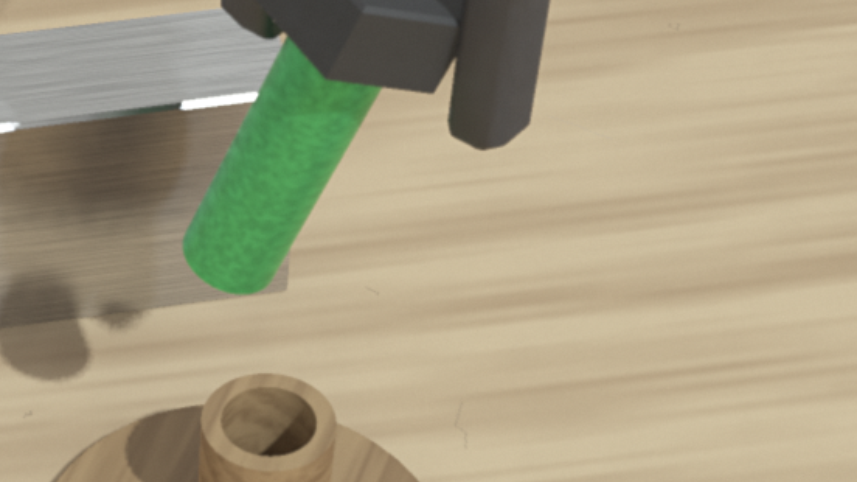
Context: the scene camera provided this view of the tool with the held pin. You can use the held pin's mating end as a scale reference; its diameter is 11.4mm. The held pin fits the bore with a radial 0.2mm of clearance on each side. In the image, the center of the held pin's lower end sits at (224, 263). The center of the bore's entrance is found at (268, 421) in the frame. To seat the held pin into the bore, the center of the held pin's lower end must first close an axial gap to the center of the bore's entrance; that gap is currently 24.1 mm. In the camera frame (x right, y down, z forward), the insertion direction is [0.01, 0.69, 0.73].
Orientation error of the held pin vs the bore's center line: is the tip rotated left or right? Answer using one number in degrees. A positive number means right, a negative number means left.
-18

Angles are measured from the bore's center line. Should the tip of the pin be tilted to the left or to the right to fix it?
The tip should be tilted to the right.

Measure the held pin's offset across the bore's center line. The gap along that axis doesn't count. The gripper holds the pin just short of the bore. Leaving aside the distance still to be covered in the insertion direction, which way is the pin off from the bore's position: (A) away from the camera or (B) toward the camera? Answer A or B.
A

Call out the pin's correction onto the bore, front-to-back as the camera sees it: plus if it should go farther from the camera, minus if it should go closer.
-2 mm

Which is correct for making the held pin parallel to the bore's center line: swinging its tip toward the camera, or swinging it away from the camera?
toward

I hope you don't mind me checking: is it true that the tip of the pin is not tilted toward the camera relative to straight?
Yes

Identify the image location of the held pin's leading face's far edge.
(227, 236)

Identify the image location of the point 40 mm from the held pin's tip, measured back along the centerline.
(359, 17)

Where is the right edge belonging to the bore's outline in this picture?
(317, 424)

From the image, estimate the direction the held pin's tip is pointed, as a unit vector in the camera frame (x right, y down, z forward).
[-0.29, 0.58, 0.76]

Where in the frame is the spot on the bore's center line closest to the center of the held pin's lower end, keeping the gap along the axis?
(279, 275)

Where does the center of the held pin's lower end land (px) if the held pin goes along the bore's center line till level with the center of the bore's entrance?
(217, 409)
